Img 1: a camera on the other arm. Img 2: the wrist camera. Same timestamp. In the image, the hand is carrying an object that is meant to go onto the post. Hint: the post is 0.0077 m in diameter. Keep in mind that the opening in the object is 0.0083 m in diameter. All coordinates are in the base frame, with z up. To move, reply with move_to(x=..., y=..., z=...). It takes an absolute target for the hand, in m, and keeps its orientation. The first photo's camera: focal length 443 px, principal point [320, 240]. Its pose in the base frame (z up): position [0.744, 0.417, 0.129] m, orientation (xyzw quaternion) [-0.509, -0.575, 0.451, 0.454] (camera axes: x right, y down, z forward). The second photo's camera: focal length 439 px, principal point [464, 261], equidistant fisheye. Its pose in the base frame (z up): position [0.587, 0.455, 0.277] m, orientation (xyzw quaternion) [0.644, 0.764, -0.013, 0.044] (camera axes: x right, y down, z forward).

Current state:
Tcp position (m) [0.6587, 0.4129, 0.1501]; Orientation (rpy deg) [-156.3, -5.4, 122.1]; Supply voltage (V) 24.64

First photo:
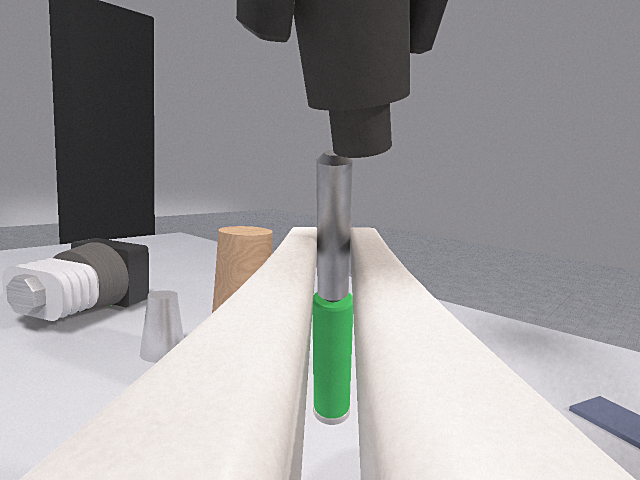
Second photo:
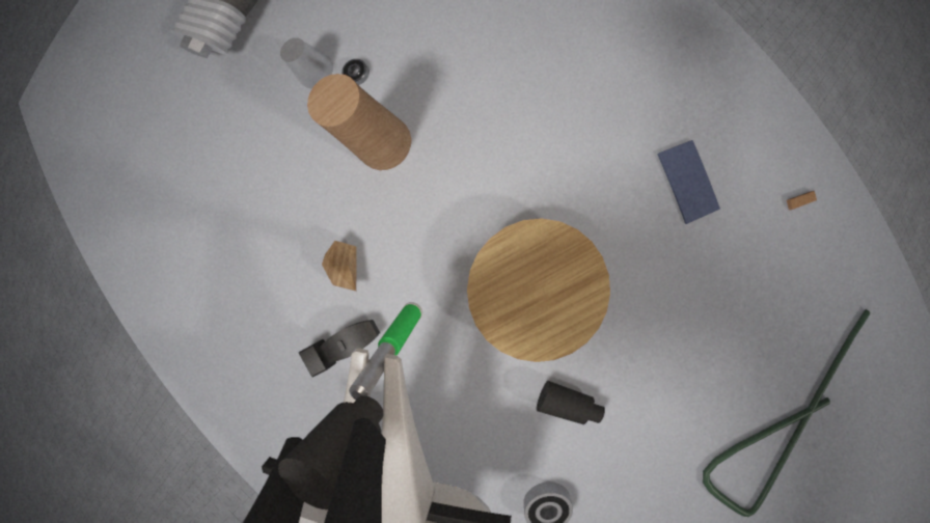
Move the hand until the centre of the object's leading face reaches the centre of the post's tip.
move_to(x=0.6554, y=0.4072, z=0.1491)
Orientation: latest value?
[-156.3, -5.4, 122.1]
